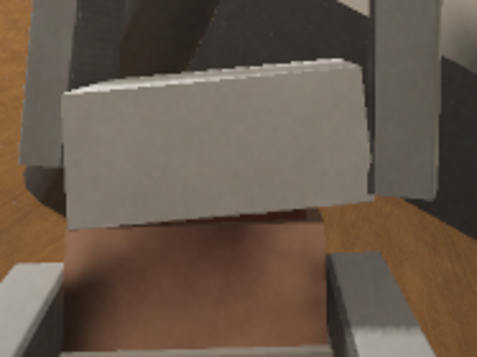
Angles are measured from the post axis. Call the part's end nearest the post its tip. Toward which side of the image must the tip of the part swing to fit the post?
Left
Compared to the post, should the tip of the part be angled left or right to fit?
Left.
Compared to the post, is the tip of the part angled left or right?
Right.
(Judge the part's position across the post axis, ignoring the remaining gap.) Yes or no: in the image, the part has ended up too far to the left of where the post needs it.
No
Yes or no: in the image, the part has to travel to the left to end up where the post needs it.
Yes
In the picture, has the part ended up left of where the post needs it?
No
